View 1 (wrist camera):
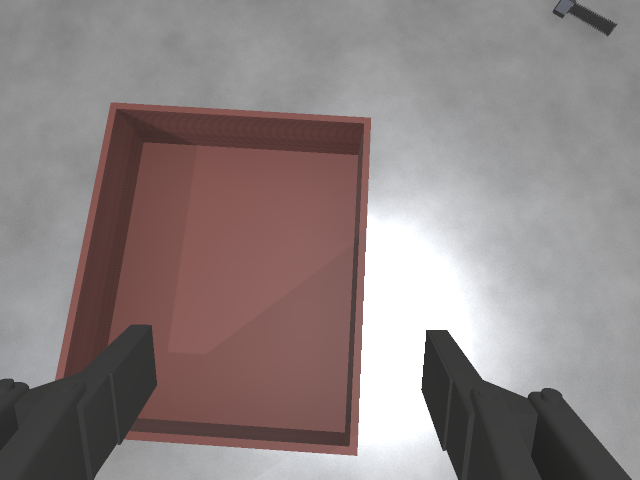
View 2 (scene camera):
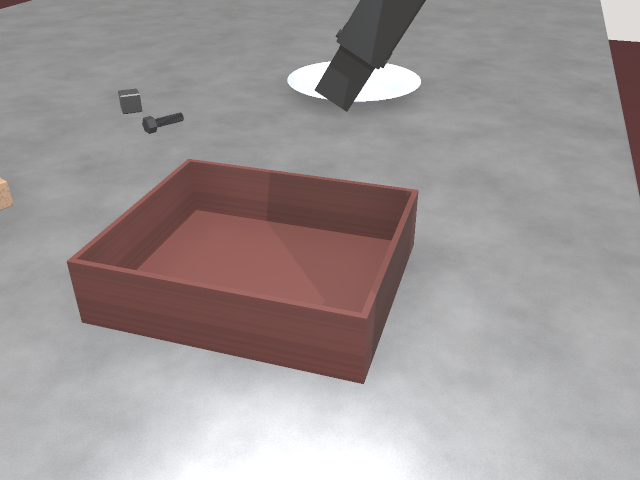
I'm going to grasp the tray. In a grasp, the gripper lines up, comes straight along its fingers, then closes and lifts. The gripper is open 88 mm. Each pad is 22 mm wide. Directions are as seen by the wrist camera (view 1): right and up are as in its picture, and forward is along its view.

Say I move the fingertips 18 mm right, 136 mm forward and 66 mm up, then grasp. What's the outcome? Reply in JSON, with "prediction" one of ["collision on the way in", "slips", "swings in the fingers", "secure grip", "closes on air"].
{"prediction": "secure grip"}

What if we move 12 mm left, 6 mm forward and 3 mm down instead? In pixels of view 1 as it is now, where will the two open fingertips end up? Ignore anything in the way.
[126, 361] and [384, 365]

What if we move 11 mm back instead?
[141, 364] and [431, 369]

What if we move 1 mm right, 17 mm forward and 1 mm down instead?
[174, 345] and [415, 349]

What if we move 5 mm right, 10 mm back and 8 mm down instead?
[159, 390] and [448, 395]
